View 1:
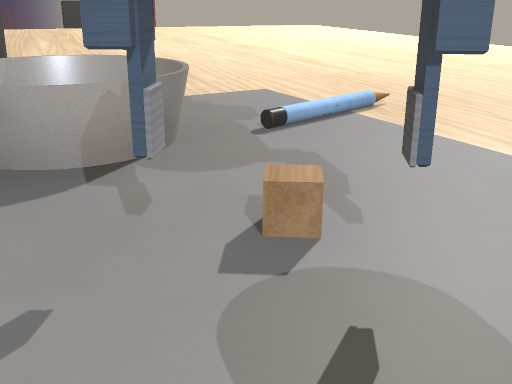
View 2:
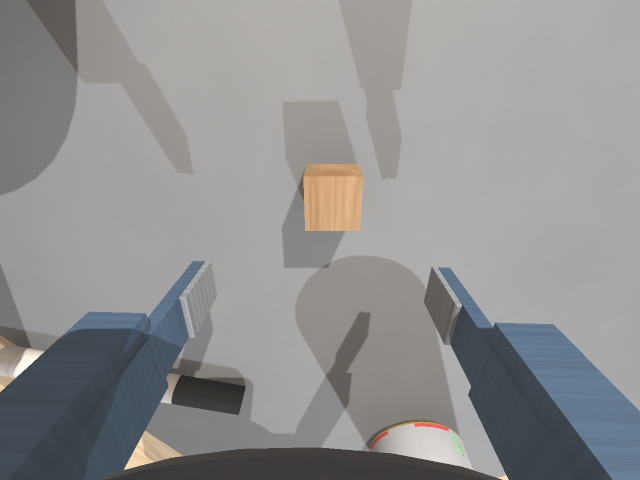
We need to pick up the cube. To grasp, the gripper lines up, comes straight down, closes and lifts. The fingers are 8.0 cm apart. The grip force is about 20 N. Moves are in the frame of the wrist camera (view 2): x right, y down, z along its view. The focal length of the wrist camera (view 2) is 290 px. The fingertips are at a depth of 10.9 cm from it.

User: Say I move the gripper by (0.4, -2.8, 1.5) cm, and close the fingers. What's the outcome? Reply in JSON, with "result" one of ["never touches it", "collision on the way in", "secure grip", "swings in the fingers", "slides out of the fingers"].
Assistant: {"result": "secure grip"}

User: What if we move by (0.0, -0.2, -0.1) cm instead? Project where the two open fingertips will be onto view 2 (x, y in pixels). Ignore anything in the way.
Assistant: (213, 274) and (428, 279)

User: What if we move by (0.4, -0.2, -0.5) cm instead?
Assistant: (221, 273) and (442, 279)

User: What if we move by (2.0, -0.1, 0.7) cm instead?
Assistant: (271, 273) and (470, 279)

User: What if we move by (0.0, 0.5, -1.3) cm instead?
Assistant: (201, 297) and (441, 304)
